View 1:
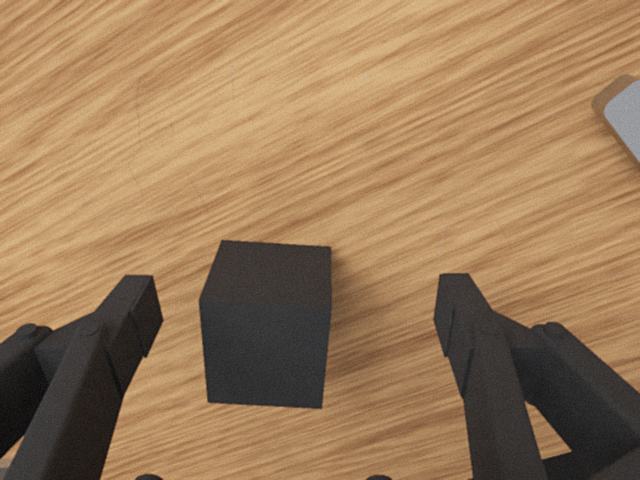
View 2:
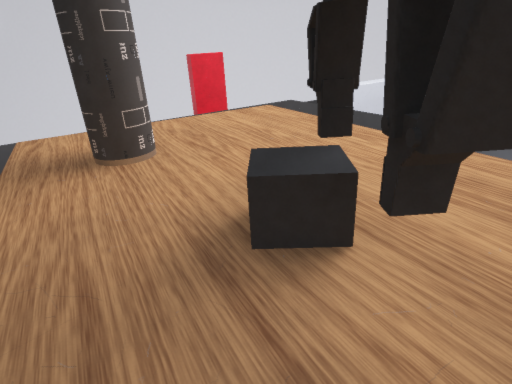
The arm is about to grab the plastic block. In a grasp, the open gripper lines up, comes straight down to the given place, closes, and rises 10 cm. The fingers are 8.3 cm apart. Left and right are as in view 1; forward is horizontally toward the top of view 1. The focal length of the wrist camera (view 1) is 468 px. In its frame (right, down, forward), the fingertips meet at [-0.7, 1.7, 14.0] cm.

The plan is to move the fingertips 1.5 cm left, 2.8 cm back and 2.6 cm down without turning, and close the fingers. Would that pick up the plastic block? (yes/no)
yes

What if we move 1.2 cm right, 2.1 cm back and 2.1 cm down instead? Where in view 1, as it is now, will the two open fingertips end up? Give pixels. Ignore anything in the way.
[218, 309] and [449, 308]

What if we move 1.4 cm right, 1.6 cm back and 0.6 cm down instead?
[216, 327] and [470, 326]

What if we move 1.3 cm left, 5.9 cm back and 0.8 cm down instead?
[157, 408] and [377, 408]
